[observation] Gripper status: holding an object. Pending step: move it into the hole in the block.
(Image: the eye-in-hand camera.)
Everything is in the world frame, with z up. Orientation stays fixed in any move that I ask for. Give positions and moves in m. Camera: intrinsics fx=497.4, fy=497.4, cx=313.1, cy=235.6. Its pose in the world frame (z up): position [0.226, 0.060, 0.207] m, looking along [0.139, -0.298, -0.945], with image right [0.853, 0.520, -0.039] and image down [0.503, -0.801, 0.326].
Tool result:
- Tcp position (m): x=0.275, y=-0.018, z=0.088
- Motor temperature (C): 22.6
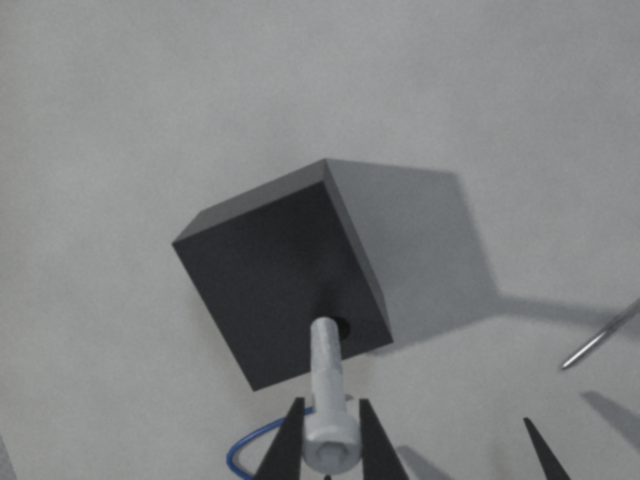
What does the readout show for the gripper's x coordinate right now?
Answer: 0.275 m
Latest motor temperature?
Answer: 22.6 C
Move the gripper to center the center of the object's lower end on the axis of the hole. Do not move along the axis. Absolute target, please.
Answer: x=0.280, y=-0.017, z=0.088
